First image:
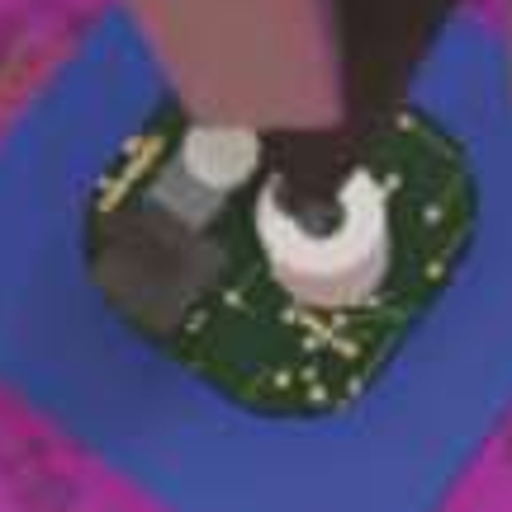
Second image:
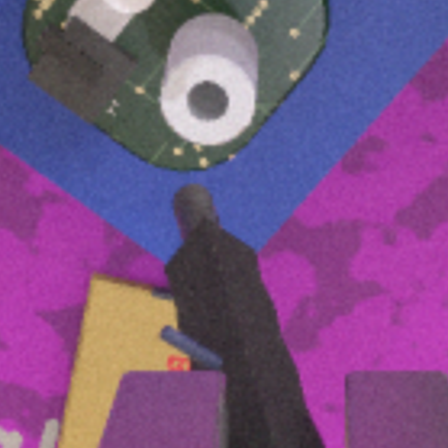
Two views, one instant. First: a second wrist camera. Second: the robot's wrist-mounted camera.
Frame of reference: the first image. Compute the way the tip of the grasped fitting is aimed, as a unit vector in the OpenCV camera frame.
[-0.19, 0.19, 0.96]

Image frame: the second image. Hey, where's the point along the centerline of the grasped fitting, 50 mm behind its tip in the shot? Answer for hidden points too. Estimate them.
[259, 426]

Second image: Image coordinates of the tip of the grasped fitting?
[192, 201]

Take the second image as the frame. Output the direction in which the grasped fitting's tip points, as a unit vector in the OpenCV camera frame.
[-0.18, -0.50, 0.85]

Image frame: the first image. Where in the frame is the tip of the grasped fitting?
[297, 195]

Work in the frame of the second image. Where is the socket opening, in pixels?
[207, 101]

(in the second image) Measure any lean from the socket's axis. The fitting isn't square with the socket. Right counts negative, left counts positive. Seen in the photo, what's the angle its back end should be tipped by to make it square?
10.2°

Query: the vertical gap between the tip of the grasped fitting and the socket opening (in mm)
22.4 mm

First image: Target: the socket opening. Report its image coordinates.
[320, 214]

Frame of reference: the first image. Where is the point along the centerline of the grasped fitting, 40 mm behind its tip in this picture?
[362, 54]

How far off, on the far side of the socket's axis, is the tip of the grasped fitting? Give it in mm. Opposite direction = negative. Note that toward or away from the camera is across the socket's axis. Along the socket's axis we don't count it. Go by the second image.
3.7

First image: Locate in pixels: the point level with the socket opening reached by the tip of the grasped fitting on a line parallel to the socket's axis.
[314, 252]

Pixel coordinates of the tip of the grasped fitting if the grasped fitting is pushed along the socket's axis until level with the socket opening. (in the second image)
[202, 129]

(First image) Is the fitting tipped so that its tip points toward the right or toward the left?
Its tip points toward the left.
